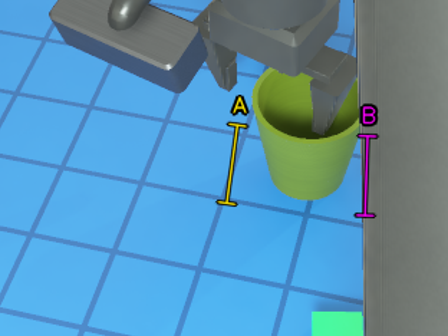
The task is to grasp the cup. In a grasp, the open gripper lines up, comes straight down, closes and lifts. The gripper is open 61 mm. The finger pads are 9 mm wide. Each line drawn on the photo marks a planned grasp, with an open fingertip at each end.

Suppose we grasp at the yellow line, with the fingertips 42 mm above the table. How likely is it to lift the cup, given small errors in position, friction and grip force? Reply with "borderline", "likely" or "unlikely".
unlikely
